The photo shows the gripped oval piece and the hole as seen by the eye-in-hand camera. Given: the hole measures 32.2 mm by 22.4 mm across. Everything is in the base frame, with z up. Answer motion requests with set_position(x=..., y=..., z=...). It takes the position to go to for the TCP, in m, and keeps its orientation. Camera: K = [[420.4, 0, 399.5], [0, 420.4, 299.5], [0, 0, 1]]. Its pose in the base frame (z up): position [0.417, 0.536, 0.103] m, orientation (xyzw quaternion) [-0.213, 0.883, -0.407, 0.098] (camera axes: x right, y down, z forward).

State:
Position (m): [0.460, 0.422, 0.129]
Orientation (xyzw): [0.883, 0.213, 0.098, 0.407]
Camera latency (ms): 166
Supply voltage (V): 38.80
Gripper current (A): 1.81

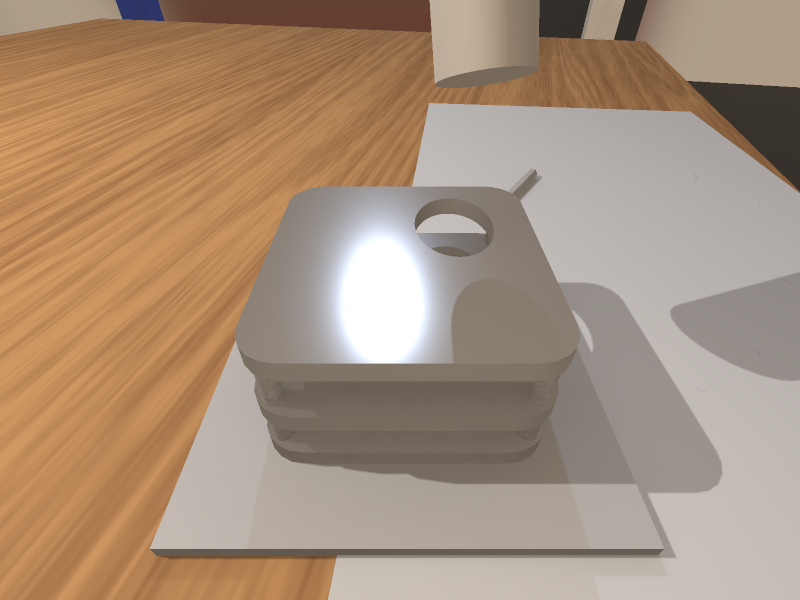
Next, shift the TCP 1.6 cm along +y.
set_position(x=0.460, y=0.438, z=0.129)
